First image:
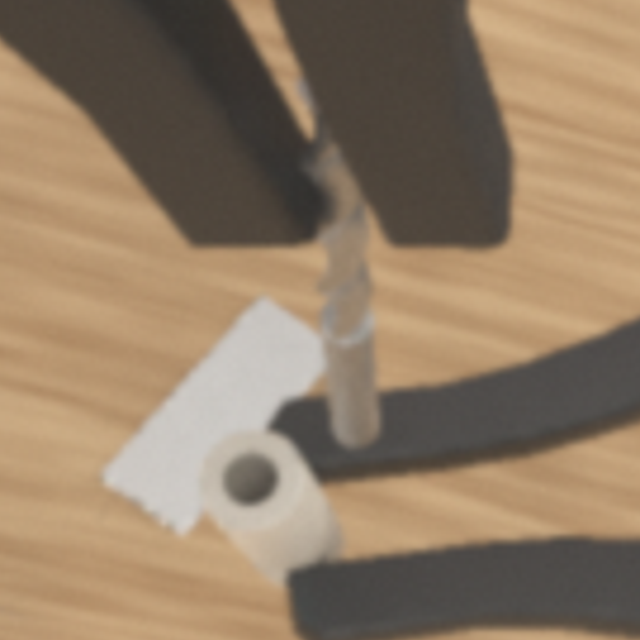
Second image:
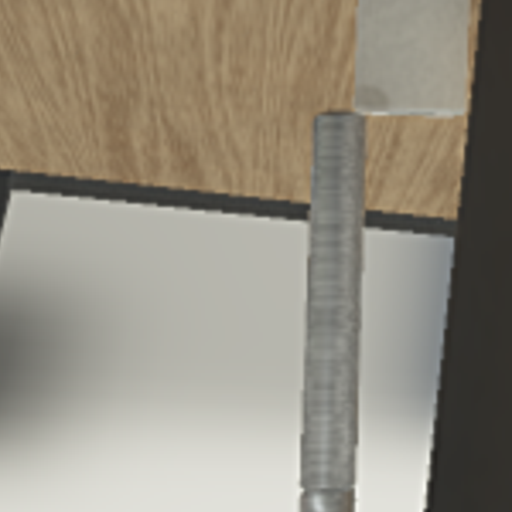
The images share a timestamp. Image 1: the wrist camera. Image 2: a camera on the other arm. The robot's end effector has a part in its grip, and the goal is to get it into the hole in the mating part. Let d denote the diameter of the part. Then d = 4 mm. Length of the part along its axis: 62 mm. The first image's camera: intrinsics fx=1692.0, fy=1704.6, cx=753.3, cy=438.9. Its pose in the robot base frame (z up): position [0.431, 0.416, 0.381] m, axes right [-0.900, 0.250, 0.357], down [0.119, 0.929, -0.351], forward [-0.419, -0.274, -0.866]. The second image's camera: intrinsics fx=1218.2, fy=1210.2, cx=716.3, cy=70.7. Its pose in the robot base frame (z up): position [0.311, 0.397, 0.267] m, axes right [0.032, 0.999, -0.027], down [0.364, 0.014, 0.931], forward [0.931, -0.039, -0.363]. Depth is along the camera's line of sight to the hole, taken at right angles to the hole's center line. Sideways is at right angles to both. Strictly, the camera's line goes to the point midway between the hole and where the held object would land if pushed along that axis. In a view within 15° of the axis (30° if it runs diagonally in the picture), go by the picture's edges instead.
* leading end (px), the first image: [356, 427]
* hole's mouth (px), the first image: [250, 479]
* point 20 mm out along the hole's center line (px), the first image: [197, 407]
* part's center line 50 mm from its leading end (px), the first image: [335, 194]
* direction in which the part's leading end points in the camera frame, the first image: [-0.19, 0.28, 0.94]
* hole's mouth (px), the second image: [410, 114]
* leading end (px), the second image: [340, 113]
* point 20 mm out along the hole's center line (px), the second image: [401, 349]
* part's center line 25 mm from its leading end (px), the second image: [329, 446]
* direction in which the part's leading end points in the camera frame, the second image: [-0.02, -0.98, 0.19]
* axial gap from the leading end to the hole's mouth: 0.0003 m
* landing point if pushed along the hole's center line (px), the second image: [340, 109]
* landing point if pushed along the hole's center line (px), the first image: [356, 428]
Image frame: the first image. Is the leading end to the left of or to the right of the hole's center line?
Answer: right
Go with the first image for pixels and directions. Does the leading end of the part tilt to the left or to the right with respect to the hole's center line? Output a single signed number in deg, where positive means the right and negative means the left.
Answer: -5
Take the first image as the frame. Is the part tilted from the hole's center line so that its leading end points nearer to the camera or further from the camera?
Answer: further
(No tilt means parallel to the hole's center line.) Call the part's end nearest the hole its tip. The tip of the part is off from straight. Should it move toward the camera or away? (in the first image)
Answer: toward
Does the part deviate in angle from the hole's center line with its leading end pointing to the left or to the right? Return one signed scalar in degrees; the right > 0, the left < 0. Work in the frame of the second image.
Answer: 0
